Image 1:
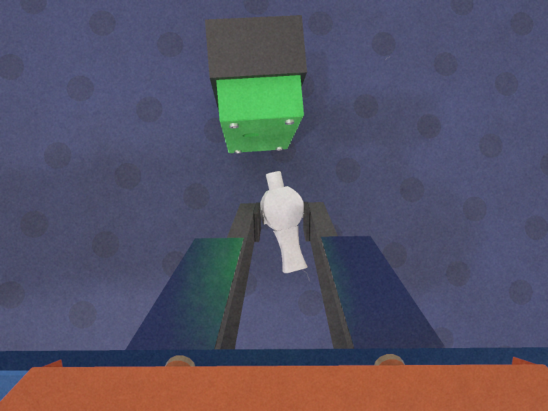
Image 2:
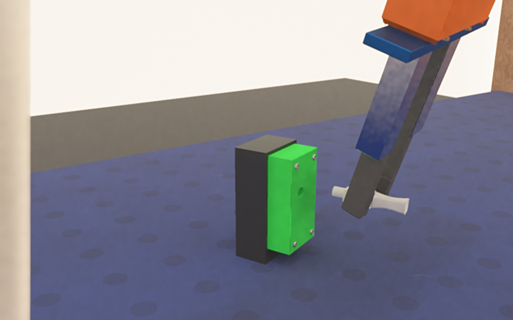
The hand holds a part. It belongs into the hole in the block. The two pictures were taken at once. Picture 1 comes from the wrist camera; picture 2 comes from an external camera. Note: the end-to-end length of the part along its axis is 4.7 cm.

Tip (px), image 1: (273, 172)
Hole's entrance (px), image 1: (250, 135)
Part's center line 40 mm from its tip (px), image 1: (291, 254)
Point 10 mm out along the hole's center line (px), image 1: (252, 155)
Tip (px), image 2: (333, 191)
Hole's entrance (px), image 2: (300, 193)
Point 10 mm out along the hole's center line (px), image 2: (314, 196)
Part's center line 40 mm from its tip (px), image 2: (395, 204)
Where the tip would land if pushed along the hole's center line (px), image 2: (307, 186)
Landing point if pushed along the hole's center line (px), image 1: (269, 132)

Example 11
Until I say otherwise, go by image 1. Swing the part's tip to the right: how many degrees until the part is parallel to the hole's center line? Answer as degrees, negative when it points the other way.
8

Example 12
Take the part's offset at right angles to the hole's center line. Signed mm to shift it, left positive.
9.2 mm

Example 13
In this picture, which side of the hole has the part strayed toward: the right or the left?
It has strayed toward the right.

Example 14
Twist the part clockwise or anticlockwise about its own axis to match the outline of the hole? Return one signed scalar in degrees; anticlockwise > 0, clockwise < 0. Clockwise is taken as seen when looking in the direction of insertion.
6

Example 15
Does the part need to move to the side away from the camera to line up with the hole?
Yes

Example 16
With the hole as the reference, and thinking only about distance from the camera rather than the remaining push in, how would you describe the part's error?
Closer to the camera than the target

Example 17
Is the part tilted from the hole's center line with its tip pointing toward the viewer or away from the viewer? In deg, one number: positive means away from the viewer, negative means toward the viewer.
-3

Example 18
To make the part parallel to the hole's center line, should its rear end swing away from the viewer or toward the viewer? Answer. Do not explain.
Toward
